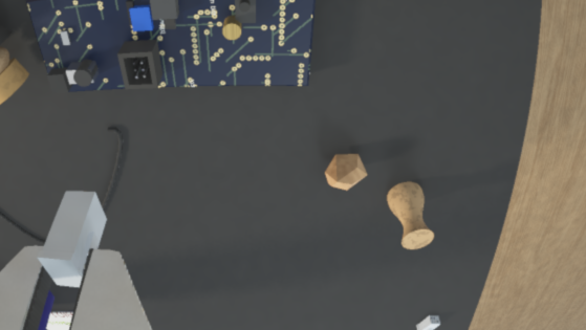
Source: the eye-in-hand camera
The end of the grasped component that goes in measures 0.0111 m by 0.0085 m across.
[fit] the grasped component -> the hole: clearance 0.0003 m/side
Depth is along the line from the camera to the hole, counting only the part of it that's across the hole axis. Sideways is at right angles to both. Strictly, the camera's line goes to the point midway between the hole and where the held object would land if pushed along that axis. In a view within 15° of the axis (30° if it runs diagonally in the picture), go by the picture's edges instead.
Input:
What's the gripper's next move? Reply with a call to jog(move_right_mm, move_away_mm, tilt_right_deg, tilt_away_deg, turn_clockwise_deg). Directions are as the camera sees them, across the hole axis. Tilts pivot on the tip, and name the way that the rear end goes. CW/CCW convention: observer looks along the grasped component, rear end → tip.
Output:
jog(-0.2, -4.3, 1, -1, 0)

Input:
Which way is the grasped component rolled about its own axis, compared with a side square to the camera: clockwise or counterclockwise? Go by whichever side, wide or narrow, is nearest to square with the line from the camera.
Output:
Counterclockwise
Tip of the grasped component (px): (86, 204)
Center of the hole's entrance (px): (137, 71)
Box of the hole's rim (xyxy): [123, 56, 152, 85]
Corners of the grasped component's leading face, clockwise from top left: (66, 190), (95, 190), (107, 218), (79, 216)
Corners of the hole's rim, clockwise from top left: (123, 58), (147, 56), (152, 84), (129, 85)
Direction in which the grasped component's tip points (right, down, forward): [0.02, -0.72, 0.69]
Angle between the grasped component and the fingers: 1.2°
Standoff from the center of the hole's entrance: 59.5 mm
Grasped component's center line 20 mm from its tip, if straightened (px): (66, 268)
